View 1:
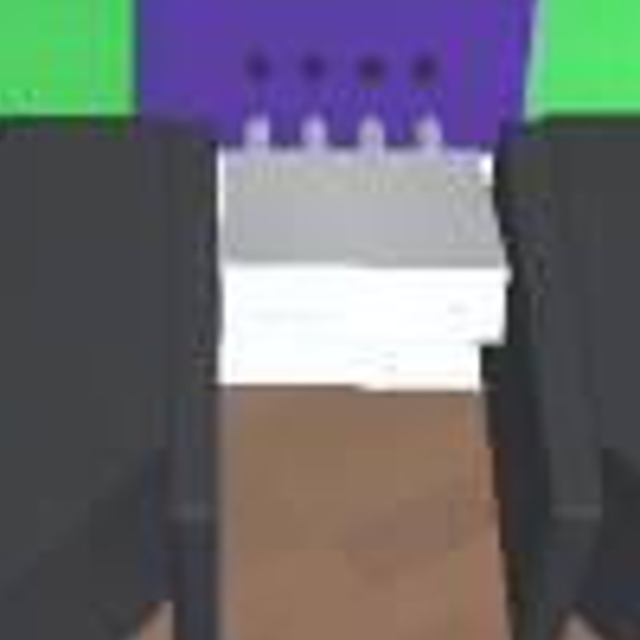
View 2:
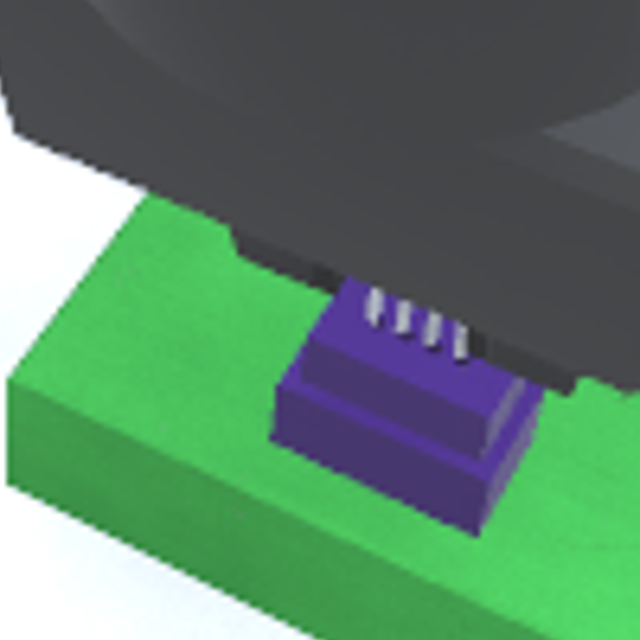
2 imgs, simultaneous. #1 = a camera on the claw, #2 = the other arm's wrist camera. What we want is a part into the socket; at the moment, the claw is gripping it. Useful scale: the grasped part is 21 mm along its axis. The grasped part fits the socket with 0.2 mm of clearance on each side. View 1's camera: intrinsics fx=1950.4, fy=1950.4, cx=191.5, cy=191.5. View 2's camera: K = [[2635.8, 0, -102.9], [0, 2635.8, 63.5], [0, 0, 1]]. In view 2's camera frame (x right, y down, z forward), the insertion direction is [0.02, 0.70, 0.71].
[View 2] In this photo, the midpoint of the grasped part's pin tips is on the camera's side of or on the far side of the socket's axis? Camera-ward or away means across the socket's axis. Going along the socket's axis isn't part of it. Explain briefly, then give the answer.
View 2: leading end at [415, 335], socket at [419, 340]
View 1: leading end at [342, 128], socket at [340, 70]
Let g be the gap along the axis, d the offset away from view 2's camera, and s the offset to the right in view 2
s ≈ -0.6 mm
In view 2 it looks 0.4 mm out along the axis: 0.64 g + 0.77 d = 0.4
In view 1 it looks 3.6 mm out along the axis: 0.48 g - 0.87 d - 0.11 s = 3.6
Solving: g = 3.3 mm, d = -2.2 mm
Answer: camera's side
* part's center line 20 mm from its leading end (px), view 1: [360, 293]
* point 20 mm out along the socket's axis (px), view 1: [362, 247]
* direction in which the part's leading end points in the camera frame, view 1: [0.02, -0.46, 0.89]
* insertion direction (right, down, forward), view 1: [0.01, -0.53, 0.85]
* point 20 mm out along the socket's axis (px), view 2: [441, 225]
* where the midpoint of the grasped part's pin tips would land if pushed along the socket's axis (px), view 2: [412, 354]
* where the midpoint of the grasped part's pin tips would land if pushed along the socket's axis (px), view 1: [339, 101]
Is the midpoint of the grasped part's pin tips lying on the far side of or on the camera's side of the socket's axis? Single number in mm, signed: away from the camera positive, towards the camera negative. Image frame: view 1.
2.2
